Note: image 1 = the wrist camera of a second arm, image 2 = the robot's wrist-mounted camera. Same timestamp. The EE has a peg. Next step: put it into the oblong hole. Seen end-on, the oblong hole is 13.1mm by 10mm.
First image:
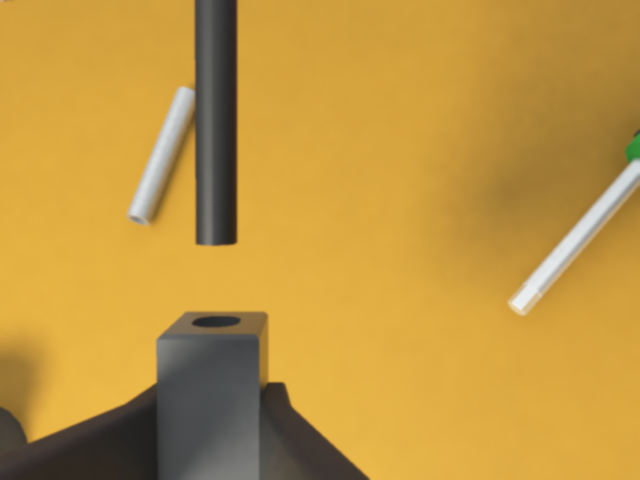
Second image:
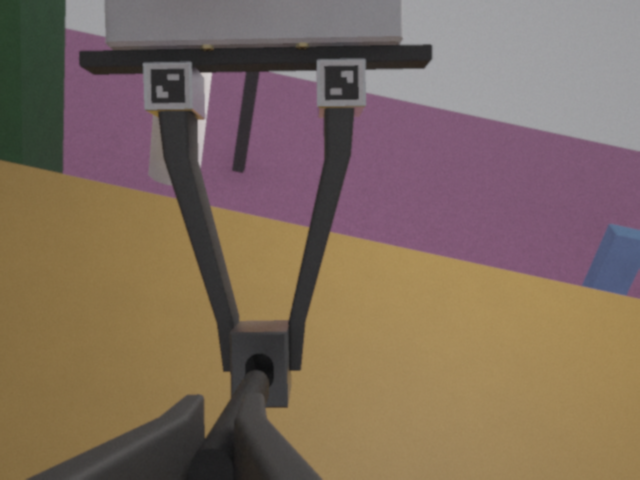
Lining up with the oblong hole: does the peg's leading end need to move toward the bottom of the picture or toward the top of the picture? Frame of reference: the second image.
Up
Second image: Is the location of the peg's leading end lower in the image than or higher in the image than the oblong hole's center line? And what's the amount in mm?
Lower, 2.0 mm
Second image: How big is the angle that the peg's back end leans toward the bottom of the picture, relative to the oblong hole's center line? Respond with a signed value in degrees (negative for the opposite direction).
-1
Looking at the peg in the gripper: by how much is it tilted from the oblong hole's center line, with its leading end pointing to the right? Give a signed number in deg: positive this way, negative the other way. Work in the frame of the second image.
1
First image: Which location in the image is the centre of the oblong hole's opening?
[216, 321]
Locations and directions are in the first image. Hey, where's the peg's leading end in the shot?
[216, 243]
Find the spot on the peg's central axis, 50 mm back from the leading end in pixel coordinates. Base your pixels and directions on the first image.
[216, 3]
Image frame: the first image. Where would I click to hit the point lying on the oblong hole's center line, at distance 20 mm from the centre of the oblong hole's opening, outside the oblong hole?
[215, 227]
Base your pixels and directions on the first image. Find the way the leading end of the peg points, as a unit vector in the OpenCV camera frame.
[-0.01, 1.00, 0.08]
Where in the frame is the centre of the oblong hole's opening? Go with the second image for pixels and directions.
[259, 372]
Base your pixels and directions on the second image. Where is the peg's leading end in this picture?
[255, 388]
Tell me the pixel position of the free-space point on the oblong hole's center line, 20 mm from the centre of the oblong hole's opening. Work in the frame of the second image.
[254, 384]
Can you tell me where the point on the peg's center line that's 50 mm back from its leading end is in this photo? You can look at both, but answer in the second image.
[235, 429]
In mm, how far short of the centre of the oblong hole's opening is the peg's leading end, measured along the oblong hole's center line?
16.5 mm
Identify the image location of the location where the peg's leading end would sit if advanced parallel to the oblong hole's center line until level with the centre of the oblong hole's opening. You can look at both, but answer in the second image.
[259, 378]
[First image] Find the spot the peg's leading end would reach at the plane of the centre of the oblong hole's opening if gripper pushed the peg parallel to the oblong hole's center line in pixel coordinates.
[217, 319]
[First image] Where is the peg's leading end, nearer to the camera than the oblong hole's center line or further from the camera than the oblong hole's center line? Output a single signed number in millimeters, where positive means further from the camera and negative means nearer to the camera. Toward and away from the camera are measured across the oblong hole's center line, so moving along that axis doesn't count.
2.0
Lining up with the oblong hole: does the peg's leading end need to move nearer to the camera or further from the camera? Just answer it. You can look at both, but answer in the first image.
Nearer
